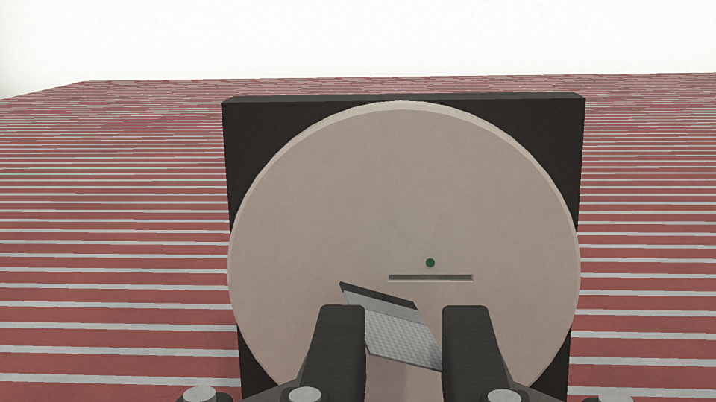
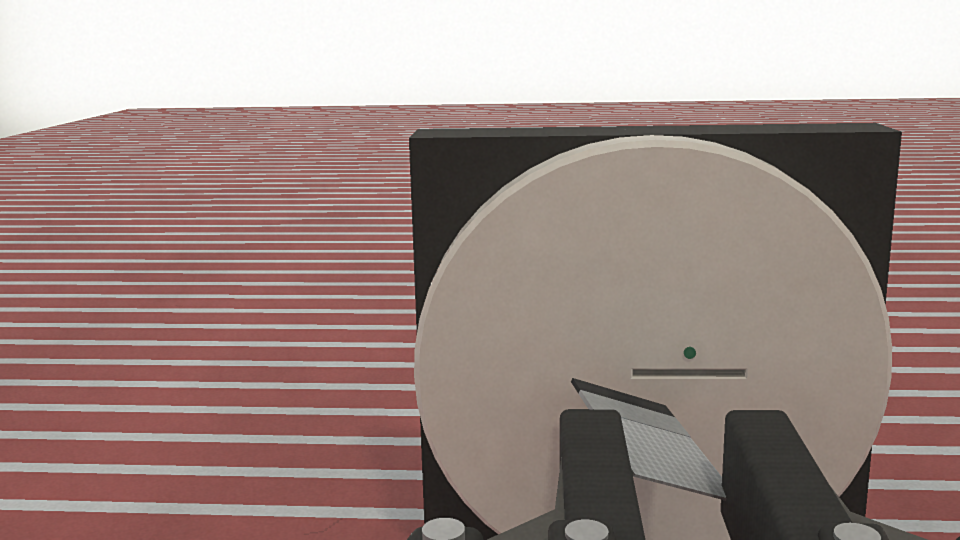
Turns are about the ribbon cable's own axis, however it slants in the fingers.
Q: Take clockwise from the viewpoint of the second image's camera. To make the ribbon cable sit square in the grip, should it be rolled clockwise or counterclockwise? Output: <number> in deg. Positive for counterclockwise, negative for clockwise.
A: 25
